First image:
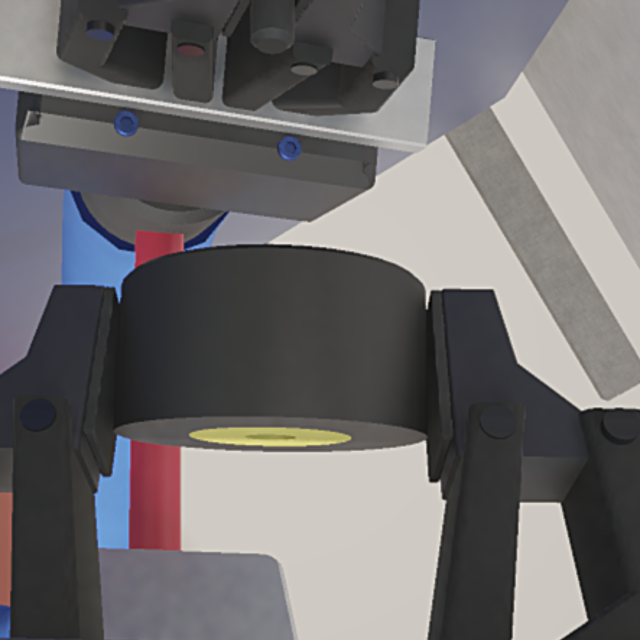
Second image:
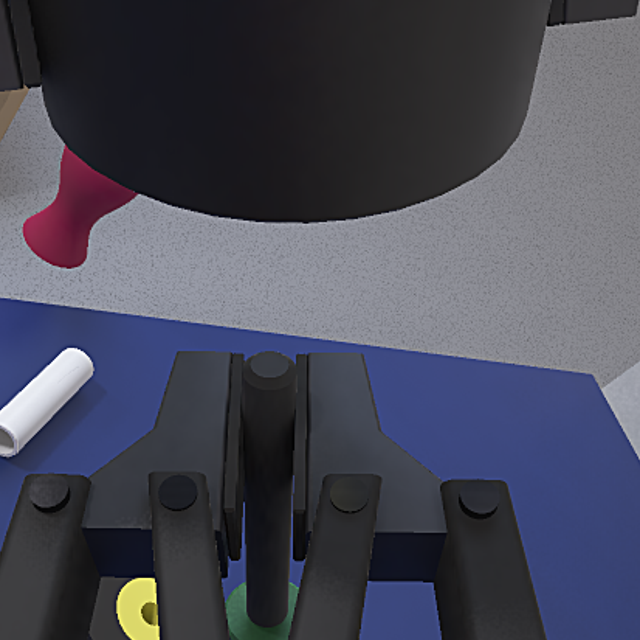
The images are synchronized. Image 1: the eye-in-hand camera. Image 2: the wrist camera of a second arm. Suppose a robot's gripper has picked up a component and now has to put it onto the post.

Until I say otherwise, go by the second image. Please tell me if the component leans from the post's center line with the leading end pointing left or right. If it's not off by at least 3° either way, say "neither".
neither
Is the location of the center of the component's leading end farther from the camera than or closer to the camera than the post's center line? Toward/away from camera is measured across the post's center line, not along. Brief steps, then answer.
The second image: leading end at (286, 85), post at (269, 364)
The first image: leading end at (273, 289), post at (272, 46)
Let g be the gap along the axis, d the offset away from the second image's camera, and s the offset to the right in the second image
s ≈ 1.3 mm
In the second image it looks 25.9 mm out along the axis: 0.71 g + 0.7 d - 0.01 s = 25.9
In the first image it looks 33.9 mm out along the axis: 0.87 g - 0.48 d + 0.11 s = 33.9
Solving: g = 38.0 mm, d = -1.5 mm
So: closer
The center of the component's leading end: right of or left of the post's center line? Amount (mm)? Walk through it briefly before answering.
Leading end at (286, 85), post at (269, 364)
Gap along the axis ≈ 37.9 mm
Pushed straight on, it lands at (280, 373)
Its miss has a component of 11.1 px right
Scale that way ≈ 8.24 px/mm
Offset = 11.1 / 8.24 = 1.3 mm
So: 1.3 mm right
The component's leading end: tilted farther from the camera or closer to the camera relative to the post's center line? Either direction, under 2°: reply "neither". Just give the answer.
neither
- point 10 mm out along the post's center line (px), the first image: (270, 107)
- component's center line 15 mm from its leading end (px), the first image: (271, 390)
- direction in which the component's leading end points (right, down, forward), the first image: [0.02, -0.98, 0.18]
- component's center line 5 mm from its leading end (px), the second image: (287, 34)
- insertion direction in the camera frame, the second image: [-0.02, 0.69, 0.72]
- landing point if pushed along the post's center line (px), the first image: (278, 52)
